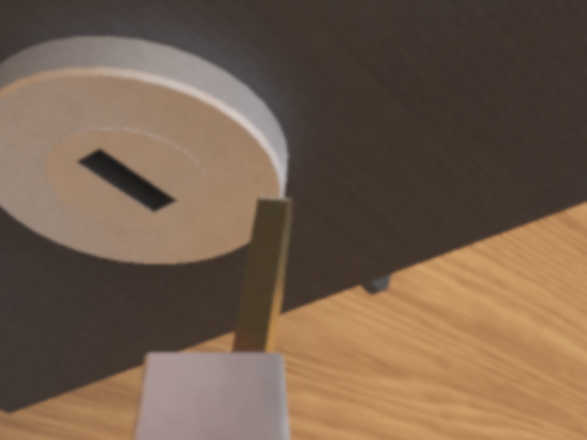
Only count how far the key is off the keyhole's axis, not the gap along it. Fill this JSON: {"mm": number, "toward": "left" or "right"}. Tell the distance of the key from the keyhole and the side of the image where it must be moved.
{"mm": 13.0, "toward": "left"}
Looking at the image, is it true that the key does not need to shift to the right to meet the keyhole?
Yes
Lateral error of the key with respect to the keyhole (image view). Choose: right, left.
Right
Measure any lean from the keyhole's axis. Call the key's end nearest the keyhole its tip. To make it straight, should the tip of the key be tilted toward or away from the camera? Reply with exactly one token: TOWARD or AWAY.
TOWARD
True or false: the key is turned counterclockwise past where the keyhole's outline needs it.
False
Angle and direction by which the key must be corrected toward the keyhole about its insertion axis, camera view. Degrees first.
40.6° counterclockwise
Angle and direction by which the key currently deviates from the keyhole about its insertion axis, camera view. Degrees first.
40.6° clockwise
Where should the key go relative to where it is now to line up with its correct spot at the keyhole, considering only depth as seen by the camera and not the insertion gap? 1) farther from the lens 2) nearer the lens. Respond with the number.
1
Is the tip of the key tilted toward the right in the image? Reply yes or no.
yes
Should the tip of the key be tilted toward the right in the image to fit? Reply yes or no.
no
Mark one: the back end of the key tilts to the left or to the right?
left
